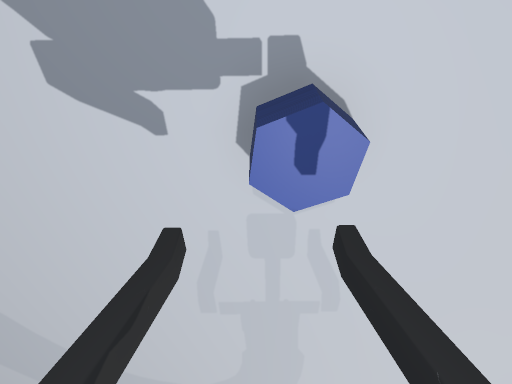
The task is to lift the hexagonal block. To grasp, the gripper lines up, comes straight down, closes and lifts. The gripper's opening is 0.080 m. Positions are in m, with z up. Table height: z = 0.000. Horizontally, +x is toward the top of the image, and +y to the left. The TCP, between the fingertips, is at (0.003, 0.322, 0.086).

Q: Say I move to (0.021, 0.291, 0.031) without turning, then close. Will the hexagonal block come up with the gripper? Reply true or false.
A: true

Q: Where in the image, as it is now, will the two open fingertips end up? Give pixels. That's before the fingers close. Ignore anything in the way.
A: (245, 159) and (367, 157)

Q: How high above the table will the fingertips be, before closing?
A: 0.031 m

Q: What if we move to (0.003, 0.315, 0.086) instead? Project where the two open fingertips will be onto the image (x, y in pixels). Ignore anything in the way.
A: (198, 239) and (348, 237)

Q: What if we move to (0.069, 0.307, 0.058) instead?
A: (208, 98) and (376, 95)

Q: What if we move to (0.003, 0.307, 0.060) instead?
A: (218, 208) and (350, 206)

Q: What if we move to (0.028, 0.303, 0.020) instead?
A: (227, 141) and (346, 139)
